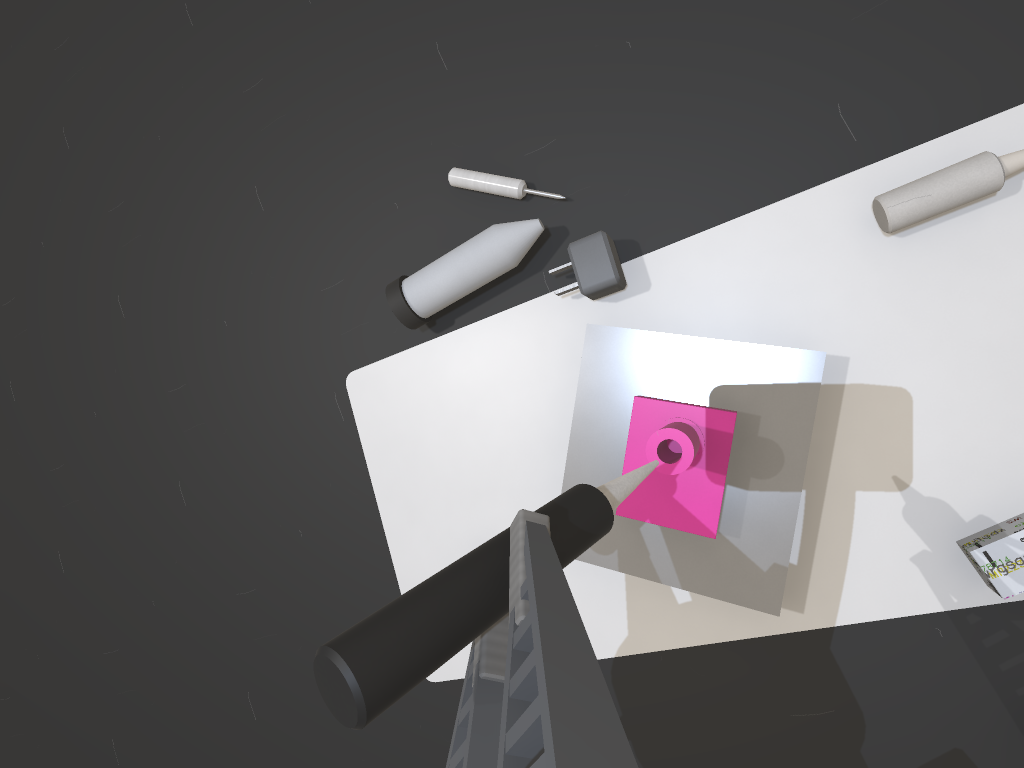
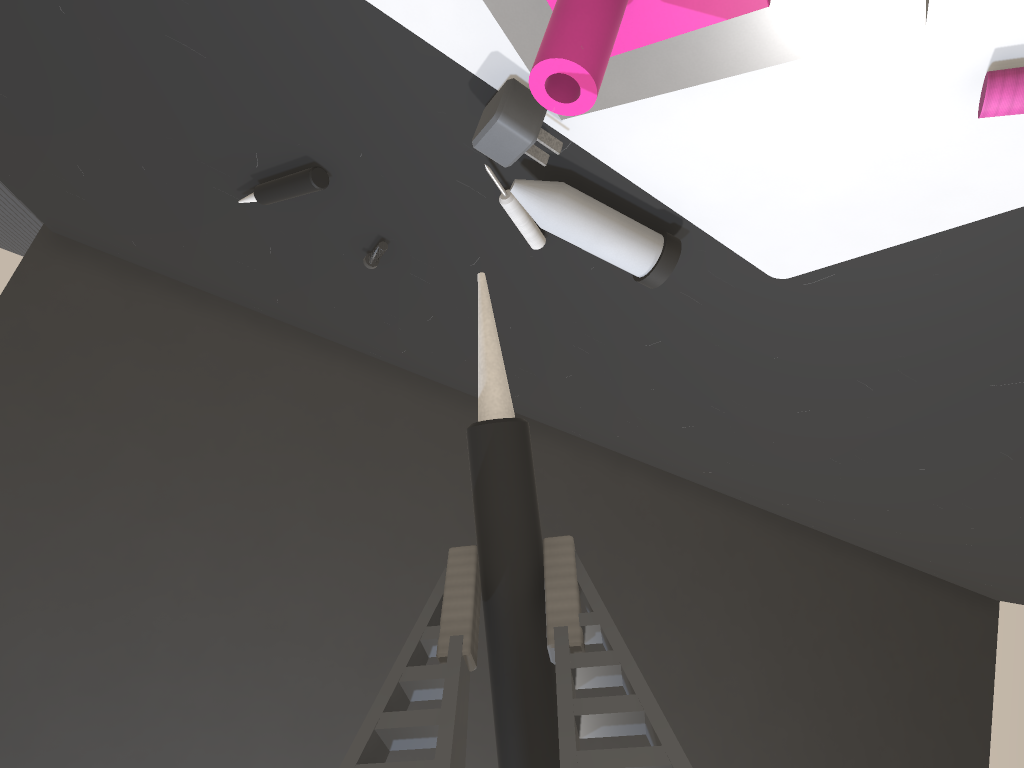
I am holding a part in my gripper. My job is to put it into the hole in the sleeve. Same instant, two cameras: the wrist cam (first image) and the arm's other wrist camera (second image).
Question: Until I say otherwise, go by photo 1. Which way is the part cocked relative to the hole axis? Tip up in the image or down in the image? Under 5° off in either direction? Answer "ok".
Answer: up
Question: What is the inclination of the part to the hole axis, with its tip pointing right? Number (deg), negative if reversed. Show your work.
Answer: Tip at [656, 462]
50 mm back along its center line: [564, 527]
If it were straight, that would be at [628, 491]
The difference has a component of 67.7 px left
At about 4.04 px/mm, that's 67.7 / 4.04 = 16.8 mm
Its tail end leans asin(16.8 / 50) = 20° that way, so its tip points right
Answer: 20
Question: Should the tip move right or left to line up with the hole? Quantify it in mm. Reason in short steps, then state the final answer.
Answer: Tip at [656, 462], hole at [669, 451]
Gap along the axis ≈ 60.2 mm
Pushed straight in, it lands at [675, 443]
Its miss has a component of 6.3 px right
Scale that way ≈ 2.48 px/mm
Offset = 6.3 / 2.48 = 2.5 mm
Answer: 2.5 mm left
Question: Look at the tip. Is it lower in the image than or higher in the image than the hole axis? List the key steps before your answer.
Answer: Tip at [656, 462], hole at [669, 451]
Gap along the axis ≈ 60.2 mm
Pushed straight in, it lands at [675, 443]
Its miss has a component of 8.3 px up in the image
Scale that way ≈ 2.39 px/mm
Offset = 8.3 / 2.39 = 3.5 mm
Answer: higher
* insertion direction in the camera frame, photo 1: [0.37, 0.00, 0.93]
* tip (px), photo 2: [481, 273]
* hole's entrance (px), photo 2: [562, 88]
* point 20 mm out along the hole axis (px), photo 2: [542, 147]
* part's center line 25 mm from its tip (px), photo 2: [491, 370]
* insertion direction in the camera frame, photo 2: [0.29, -0.92, 0.26]
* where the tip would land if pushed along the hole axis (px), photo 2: [547, 86]
